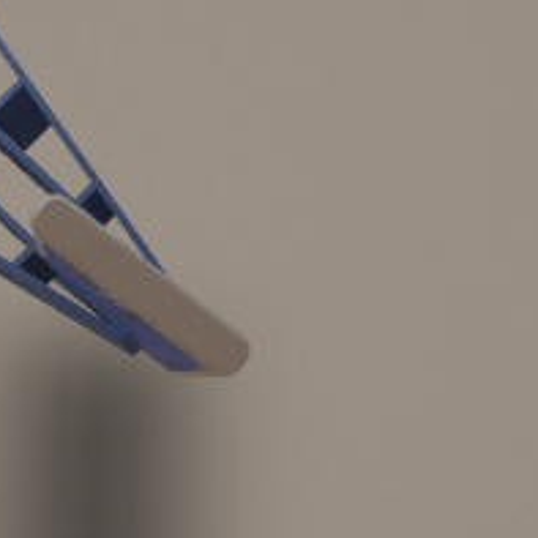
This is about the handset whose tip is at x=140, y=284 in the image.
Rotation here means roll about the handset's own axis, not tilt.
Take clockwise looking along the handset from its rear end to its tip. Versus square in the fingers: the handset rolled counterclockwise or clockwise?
Clockwise
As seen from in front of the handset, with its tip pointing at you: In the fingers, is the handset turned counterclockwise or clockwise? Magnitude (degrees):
7° counterclockwise
